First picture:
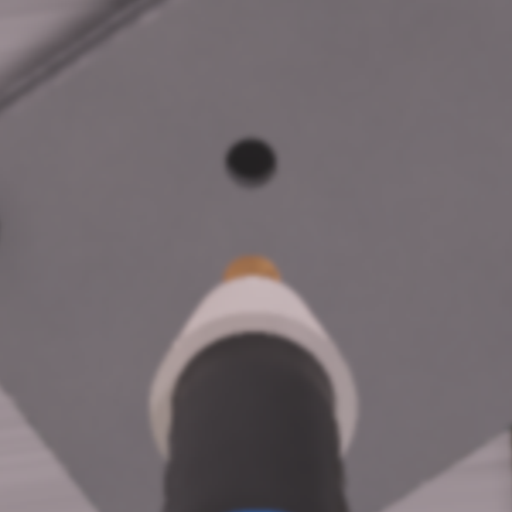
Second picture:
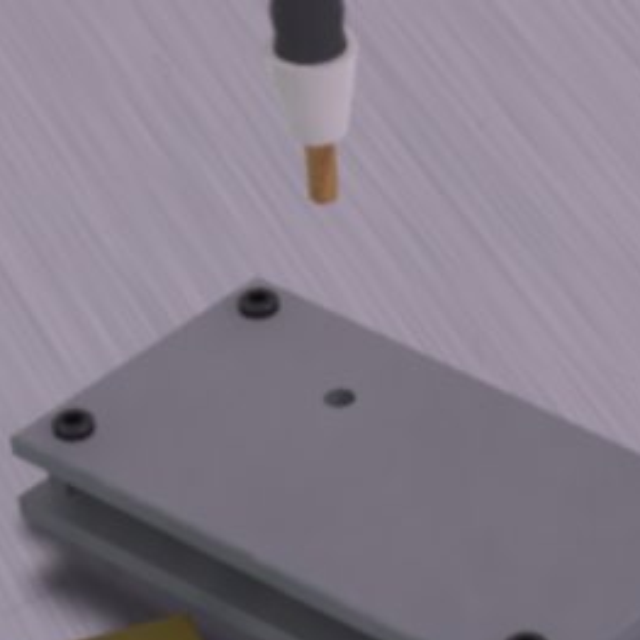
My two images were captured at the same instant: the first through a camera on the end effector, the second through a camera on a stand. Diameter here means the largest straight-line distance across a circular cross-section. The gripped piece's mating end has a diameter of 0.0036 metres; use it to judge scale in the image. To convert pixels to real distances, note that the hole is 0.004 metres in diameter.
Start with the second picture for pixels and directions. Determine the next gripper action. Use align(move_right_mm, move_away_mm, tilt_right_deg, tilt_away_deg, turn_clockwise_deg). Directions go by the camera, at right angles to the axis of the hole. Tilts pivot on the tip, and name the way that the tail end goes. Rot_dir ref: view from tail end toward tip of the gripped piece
align(-0.1, 0.0, 1, 0, 0)
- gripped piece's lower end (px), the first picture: (251, 281)
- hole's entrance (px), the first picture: (251, 163)
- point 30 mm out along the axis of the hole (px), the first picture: (251, 288)
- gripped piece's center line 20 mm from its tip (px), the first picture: (253, 404)
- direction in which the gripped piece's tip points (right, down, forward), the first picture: [-0.05, -0.26, 0.97]
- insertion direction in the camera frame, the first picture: [-0.04, -0.25, 0.97]
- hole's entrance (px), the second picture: (339, 398)
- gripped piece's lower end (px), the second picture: (324, 196)
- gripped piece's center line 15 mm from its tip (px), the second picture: (314, 87)
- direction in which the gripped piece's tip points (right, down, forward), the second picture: [0.03, 0.77, 0.63]
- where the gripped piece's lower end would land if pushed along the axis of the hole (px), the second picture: (340, 397)
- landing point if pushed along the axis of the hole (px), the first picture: (251, 161)
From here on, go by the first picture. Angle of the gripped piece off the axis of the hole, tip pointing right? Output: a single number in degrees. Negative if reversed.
0
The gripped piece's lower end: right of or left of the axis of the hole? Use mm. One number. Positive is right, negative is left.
0
